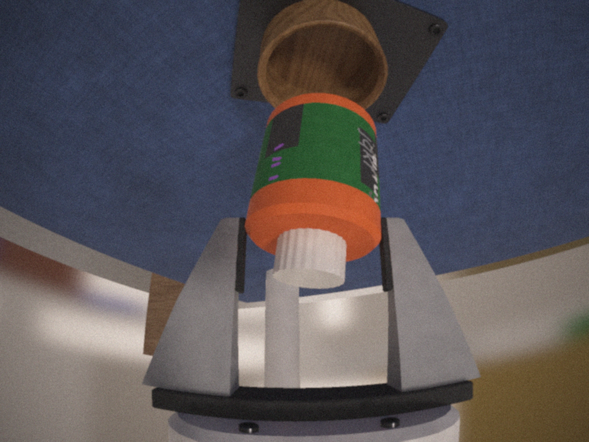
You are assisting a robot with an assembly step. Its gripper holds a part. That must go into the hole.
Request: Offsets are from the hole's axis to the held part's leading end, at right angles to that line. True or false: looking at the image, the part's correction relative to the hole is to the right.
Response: True
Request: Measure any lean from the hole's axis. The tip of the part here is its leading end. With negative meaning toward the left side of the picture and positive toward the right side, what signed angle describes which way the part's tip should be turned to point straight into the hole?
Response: -6°
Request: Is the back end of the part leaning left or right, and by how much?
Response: Left, 6°
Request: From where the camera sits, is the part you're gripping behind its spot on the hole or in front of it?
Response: Behind
